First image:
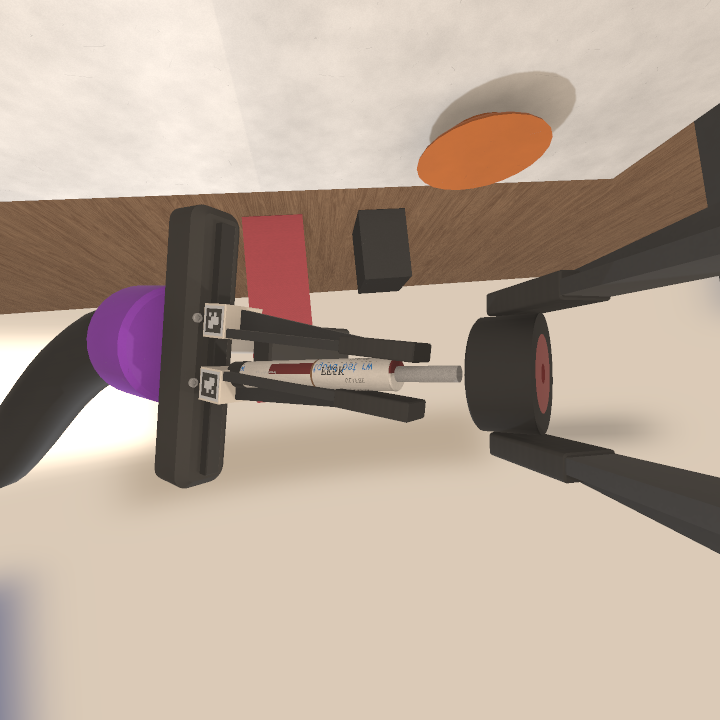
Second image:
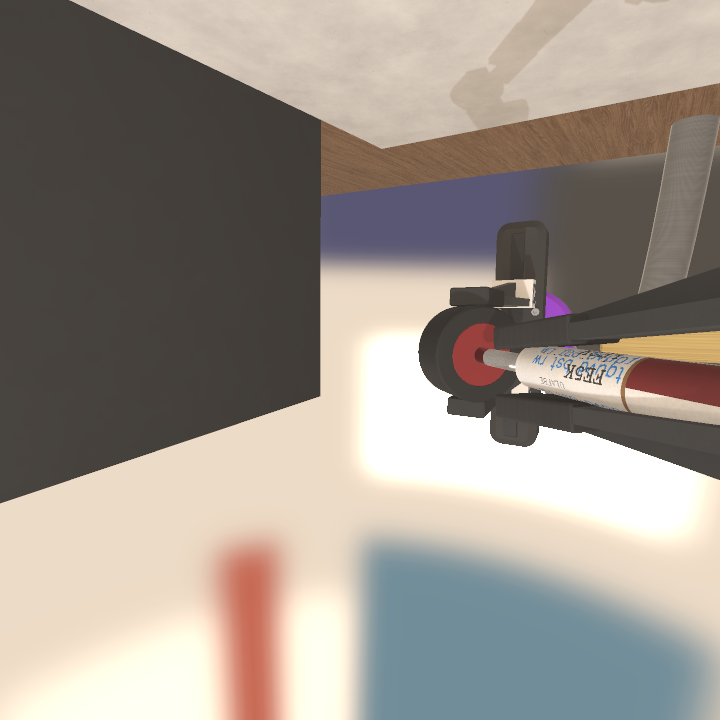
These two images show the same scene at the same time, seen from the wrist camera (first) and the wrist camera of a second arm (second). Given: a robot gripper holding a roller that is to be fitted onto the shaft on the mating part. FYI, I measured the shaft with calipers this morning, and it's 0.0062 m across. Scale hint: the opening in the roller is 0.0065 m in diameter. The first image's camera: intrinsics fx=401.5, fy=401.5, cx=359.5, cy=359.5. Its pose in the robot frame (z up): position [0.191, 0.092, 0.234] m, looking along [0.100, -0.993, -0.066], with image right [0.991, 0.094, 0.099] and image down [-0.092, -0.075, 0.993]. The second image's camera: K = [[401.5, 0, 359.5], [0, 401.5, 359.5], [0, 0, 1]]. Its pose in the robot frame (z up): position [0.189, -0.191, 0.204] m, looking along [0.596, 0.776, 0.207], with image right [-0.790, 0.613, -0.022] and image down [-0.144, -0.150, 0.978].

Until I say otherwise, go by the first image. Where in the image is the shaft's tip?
x=459, y=373

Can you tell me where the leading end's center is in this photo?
x=482, y=373

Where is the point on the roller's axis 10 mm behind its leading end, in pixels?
x=513, y=373

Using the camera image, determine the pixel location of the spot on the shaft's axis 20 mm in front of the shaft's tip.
x=518, y=373

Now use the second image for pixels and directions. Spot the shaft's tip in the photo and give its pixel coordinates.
x=490, y=357

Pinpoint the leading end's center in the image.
x=482, y=354

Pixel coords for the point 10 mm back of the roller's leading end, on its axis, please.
x=469, y=352

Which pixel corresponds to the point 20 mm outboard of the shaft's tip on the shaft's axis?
x=464, y=352

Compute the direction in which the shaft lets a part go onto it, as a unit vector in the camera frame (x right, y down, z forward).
[0.22, 0.11, -0.97]

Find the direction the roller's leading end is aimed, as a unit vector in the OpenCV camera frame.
[0.22, 0.11, -0.97]

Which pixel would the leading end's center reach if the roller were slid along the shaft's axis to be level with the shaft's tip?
x=494, y=357

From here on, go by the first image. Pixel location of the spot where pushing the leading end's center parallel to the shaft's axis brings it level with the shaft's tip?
x=457, y=373

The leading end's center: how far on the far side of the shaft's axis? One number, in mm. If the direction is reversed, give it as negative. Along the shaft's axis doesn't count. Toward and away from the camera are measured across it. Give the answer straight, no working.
-1.6

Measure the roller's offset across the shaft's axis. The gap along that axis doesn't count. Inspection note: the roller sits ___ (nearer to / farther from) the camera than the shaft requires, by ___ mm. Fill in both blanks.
Nearer to, 1.6 mm

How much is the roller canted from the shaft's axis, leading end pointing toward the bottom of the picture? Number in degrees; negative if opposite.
0
